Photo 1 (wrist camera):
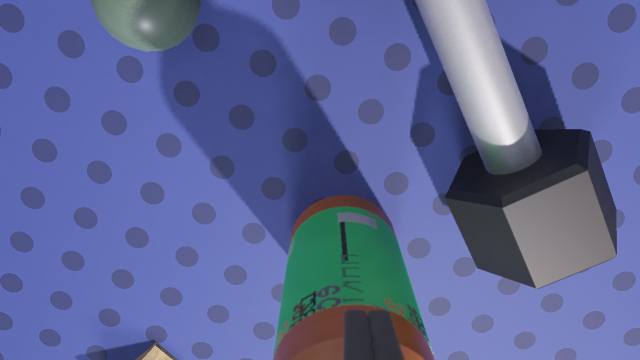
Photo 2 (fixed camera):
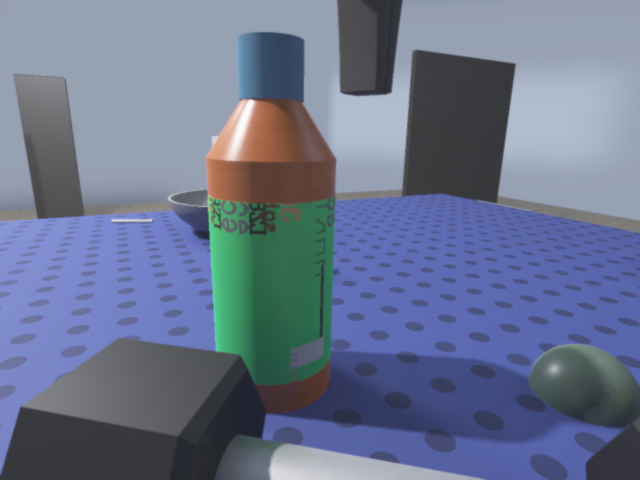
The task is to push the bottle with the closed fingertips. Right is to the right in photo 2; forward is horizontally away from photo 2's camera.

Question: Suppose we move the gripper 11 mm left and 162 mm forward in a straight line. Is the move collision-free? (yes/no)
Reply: yes
